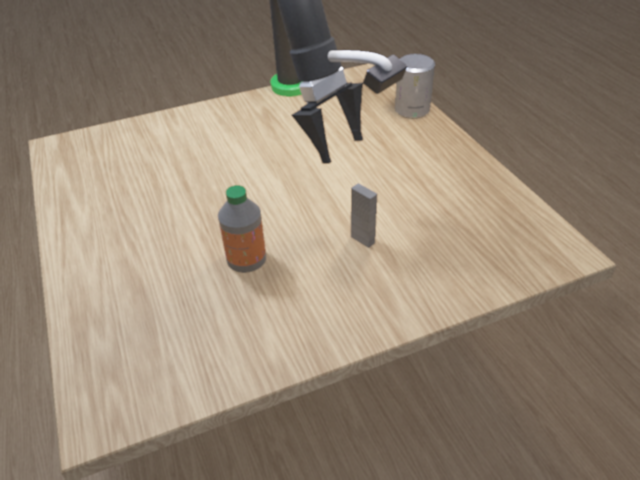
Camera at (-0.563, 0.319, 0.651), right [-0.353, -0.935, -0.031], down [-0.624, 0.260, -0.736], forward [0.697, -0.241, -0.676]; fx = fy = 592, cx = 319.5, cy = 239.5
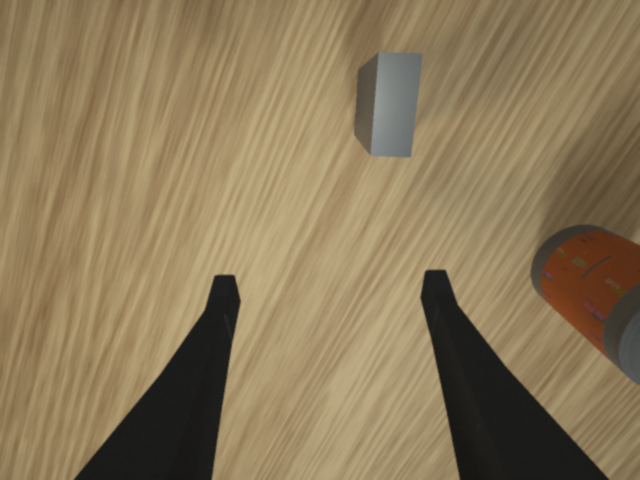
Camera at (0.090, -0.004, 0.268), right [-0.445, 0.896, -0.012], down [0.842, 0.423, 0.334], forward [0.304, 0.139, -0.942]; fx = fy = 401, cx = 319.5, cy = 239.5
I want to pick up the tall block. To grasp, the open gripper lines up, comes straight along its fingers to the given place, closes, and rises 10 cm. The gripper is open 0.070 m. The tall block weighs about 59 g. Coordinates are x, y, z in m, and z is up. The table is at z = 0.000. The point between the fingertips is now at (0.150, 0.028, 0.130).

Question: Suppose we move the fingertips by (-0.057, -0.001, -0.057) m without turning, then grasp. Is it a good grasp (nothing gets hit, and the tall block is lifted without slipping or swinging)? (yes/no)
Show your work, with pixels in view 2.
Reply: Open fingertips: (306, 136) and (455, 131)
Their height above the table: 0.073 m
Way in: clear.
The fingers overlap it by 0.029 m from their tips.
Width at the pads: 0.017 m
Once gripped, the pads press on it head-on.
Weight: about 59 g
Center of mass: (379, 104)
The pads can hold that.
Answer: yes
